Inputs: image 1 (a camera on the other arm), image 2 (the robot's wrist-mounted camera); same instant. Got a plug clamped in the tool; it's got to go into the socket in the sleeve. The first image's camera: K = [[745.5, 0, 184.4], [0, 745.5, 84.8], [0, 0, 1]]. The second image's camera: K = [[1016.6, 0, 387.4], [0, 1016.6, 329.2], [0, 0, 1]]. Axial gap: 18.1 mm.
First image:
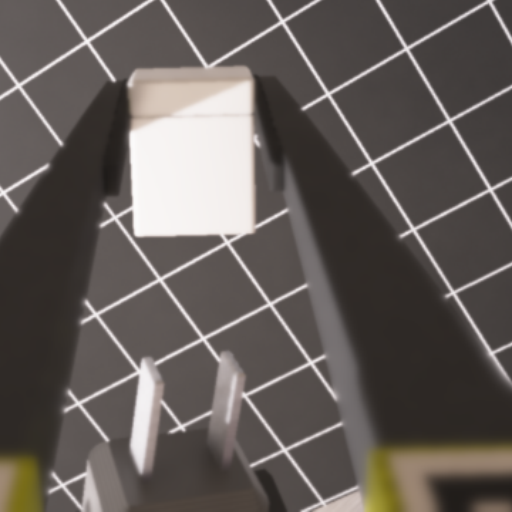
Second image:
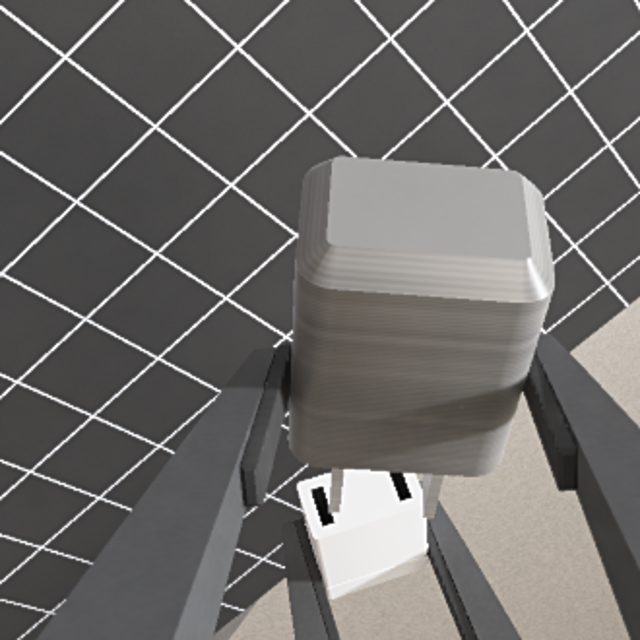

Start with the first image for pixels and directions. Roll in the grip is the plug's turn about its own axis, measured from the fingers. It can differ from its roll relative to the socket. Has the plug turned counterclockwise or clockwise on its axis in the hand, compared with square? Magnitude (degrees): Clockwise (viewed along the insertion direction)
Clockwise, 2 degrees

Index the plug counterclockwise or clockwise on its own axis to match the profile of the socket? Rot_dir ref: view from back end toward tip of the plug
Counterclockwise

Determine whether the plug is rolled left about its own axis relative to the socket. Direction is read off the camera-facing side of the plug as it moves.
No

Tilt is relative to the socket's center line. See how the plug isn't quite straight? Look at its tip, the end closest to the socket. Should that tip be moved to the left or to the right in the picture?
Left

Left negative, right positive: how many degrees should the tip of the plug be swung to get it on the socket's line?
-9°

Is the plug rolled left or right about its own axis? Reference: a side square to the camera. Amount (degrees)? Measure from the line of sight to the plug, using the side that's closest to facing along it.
Right, 24 degrees

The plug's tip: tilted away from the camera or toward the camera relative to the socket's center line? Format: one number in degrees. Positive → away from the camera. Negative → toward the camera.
-3

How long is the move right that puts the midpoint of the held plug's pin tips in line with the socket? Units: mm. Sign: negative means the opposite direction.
1

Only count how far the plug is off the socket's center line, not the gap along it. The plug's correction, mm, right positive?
1 mm

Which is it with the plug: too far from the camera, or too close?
Too close to the camera, 11 mm.

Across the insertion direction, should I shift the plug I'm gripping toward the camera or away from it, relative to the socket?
I should shift it away from the camera.
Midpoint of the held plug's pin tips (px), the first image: (194, 365)
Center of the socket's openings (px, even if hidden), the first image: (195, 221)
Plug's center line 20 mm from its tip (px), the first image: (177, 478)
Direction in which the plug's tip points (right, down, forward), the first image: [0.13, -0.96, -0.23]
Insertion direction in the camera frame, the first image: [-0.03, -0.98, -0.19]
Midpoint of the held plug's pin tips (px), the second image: (381, 497)
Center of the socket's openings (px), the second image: (361, 493)
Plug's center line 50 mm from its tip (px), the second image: (425, 223)
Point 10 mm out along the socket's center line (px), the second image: (356, 461)
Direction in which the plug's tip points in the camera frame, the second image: [-0.09, 0.67, 0.73]
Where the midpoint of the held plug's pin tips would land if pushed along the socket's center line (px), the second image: (387, 553)
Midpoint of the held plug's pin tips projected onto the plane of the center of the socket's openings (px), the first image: (190, 250)
